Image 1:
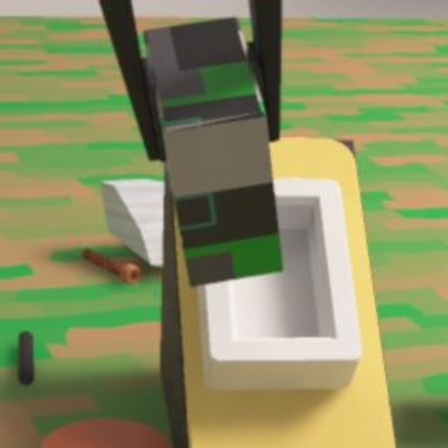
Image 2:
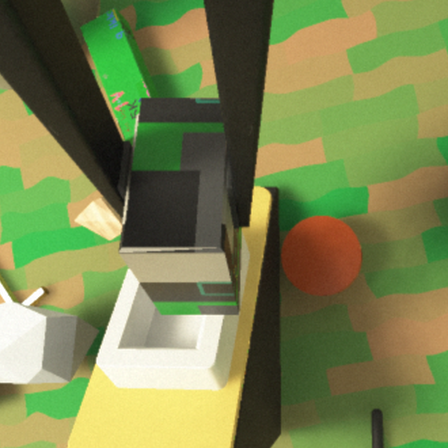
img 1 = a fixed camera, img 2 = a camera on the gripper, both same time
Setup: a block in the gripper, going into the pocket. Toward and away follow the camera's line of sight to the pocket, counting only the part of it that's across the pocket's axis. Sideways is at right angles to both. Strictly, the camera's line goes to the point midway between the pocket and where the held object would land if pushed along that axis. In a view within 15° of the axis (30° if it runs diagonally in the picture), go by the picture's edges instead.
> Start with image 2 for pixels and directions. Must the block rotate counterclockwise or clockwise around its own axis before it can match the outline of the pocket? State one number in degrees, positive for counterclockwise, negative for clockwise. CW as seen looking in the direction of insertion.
-4.5

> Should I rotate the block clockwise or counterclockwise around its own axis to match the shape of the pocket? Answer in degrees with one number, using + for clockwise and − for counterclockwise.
4.5

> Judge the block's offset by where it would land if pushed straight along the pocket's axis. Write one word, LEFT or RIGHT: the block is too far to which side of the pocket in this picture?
RIGHT

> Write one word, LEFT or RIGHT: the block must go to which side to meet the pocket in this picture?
LEFT

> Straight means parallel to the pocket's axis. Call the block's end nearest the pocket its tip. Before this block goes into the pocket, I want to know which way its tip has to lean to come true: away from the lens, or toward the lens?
Toward the lens

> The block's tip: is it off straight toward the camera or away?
Away, by 19.0°.

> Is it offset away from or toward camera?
Toward

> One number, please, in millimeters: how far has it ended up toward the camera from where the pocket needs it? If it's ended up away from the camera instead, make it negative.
+8 mm

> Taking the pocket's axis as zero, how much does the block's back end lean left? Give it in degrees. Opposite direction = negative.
-1.0
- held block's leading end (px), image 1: (224, 228)
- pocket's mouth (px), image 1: (277, 265)
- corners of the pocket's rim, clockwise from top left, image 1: (227, 199), (313, 201), (329, 334), (239, 334)
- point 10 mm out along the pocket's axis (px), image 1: (281, 246)
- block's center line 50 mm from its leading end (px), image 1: (203, 80)
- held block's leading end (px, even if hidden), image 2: (204, 250)
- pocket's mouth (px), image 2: (174, 289)
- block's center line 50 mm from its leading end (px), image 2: (180, 174)
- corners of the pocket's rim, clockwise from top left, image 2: (156, 243), (218, 241), (194, 344), (123, 344)
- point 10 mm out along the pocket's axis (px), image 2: (165, 273)
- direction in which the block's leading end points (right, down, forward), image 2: [0.00, 0.40, 0.92]
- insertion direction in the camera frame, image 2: [0.16, 0.63, 0.76]
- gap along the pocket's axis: 21 mm
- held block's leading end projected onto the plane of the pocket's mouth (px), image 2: (219, 286)
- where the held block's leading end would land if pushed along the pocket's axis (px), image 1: (218, 269)

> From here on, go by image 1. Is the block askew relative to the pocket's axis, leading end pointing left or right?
right
